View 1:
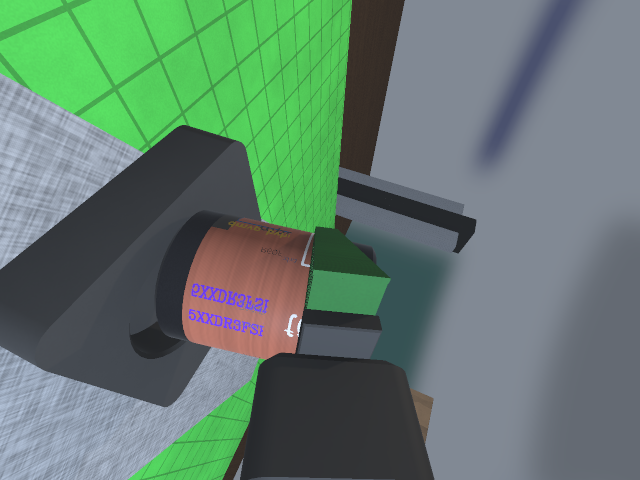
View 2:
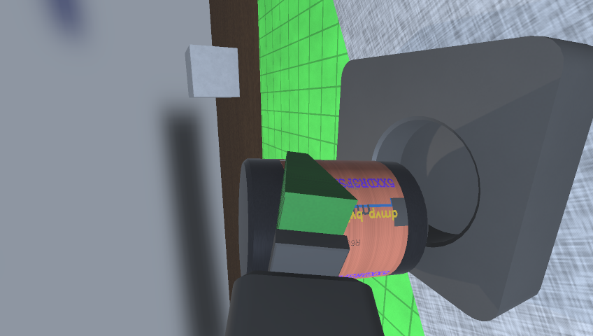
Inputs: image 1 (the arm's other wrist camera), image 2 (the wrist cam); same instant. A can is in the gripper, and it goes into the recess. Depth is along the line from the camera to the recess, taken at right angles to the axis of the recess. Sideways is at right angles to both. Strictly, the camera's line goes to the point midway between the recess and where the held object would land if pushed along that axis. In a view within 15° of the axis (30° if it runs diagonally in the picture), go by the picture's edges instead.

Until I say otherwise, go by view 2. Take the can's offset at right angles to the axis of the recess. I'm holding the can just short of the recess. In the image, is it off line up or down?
down
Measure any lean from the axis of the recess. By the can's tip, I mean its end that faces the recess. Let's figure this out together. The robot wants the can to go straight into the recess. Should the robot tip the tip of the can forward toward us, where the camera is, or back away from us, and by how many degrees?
Back away from us, 8 degrees.
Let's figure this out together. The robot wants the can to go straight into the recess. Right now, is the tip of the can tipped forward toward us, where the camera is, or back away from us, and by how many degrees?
Forward toward us, 8 degrees.
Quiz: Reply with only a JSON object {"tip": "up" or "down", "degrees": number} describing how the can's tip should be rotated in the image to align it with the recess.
{"tip": "up", "degrees": 9}
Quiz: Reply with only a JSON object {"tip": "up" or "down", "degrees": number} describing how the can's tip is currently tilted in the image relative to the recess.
{"tip": "down", "degrees": 9}
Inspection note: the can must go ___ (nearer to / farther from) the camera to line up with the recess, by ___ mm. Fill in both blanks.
Nearer to, 16 mm
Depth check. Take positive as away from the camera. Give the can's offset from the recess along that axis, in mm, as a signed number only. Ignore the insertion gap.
+16
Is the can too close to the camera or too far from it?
Too far
